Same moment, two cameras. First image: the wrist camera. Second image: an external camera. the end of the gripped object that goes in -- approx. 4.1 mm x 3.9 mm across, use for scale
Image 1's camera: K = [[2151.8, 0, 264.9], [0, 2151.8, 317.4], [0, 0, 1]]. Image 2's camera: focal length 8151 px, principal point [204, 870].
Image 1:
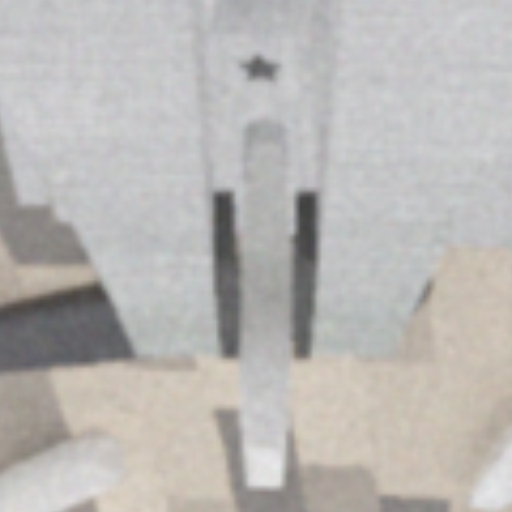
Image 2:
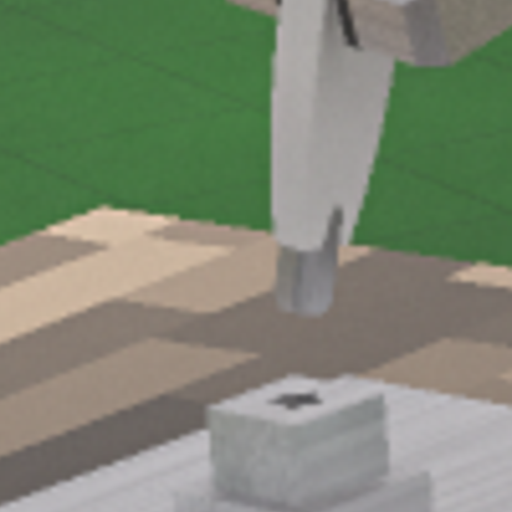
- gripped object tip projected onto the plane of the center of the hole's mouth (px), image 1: [274, 69]
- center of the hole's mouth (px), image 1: [260, 68]
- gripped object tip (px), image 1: [265, 126]
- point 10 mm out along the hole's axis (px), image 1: [246, 154]
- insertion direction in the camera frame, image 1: [0.12, -0.83, 0.55]
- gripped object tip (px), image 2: [302, 310]
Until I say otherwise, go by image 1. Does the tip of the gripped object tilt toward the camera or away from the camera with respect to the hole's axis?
away
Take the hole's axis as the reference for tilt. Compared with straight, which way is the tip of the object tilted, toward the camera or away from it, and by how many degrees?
Away from the camera, 10°
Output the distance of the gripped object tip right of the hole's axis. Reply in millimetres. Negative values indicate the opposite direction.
1
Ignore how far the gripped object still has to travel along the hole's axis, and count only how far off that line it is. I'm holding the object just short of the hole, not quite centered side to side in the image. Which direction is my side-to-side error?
Rightward.
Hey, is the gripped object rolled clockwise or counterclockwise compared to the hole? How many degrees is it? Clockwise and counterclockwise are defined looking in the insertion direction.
4 degrees clockwise
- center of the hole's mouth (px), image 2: [295, 400]
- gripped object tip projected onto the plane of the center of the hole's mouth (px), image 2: [309, 403]
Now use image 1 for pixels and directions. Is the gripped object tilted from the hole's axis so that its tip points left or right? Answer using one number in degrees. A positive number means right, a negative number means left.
-6
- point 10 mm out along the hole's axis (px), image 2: [285, 261]
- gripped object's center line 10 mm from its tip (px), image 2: [320, 169]
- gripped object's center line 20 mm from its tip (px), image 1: [265, 287]
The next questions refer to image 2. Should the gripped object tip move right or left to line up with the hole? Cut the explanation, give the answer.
left
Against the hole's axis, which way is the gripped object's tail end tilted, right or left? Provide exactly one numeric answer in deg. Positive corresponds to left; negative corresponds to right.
-11
